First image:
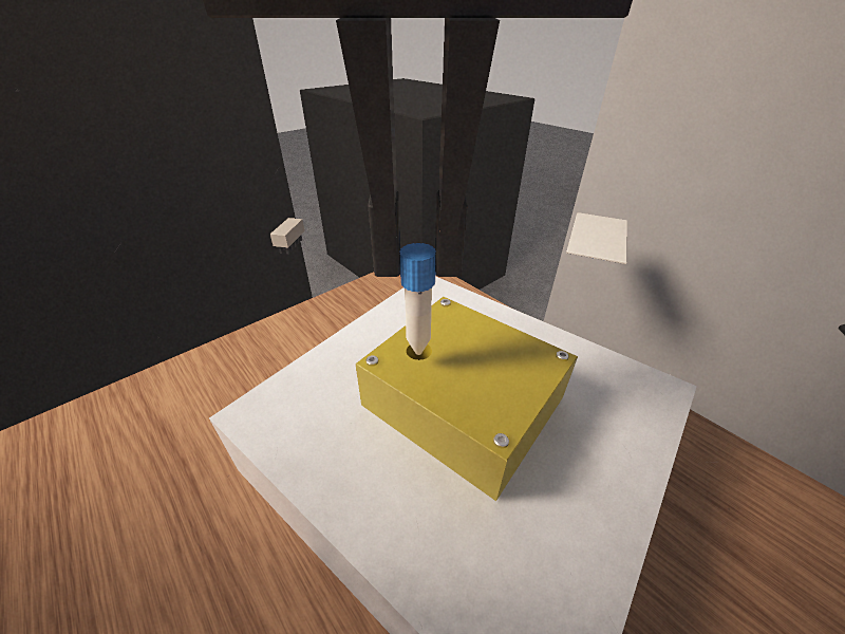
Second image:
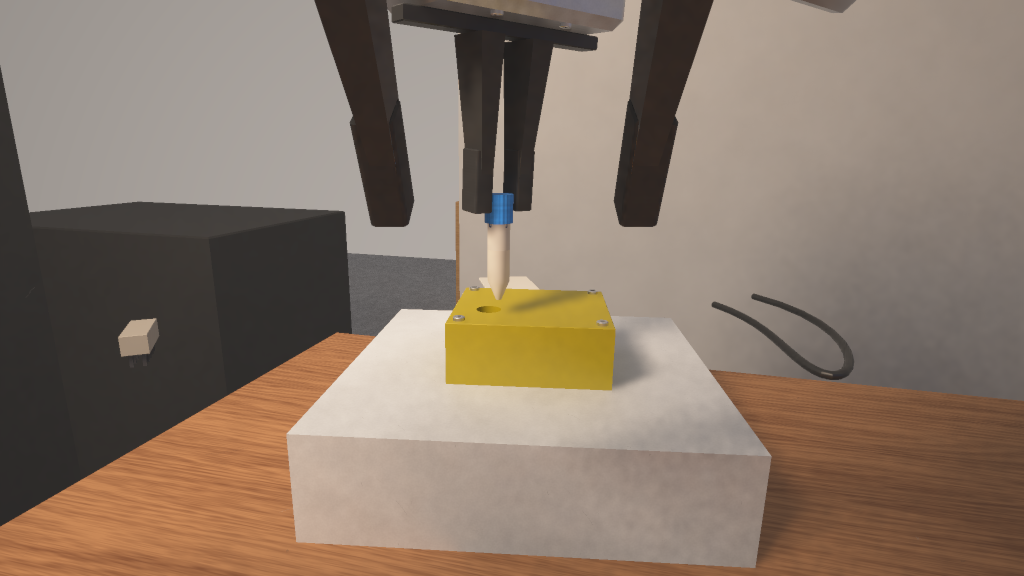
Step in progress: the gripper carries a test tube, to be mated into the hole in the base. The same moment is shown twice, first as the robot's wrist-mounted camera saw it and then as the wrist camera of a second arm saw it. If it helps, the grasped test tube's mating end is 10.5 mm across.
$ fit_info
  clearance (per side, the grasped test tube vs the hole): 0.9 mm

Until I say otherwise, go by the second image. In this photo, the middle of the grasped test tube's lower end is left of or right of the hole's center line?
right

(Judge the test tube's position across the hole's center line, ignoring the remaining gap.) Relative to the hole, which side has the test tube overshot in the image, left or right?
Right

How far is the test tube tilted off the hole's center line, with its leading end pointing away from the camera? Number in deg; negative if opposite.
0.2

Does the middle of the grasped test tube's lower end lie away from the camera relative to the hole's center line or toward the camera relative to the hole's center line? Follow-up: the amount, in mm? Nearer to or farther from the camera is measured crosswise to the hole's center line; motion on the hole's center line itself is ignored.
toward, 7.5 mm

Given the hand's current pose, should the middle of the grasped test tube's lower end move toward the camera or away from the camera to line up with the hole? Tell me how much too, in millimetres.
away, 7.5 mm
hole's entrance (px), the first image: x=419, y=350
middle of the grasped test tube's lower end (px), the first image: x=418, y=352
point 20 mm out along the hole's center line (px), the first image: x=419, y=317
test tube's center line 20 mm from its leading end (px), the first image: x=418, y=317
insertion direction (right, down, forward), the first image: [0.00, 0.78, 0.63]
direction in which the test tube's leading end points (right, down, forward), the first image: [0.01, 0.78, 0.63]
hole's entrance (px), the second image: x=488, y=309
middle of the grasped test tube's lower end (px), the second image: x=498, y=299
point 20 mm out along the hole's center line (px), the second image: x=489, y=269
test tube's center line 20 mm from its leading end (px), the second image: x=498, y=258
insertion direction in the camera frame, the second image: [-0.02, 0.97, 0.25]
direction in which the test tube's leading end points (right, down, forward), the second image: [-0.01, 0.97, 0.25]
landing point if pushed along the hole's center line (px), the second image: x=498, y=313
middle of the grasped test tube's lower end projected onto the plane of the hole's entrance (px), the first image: x=418, y=364
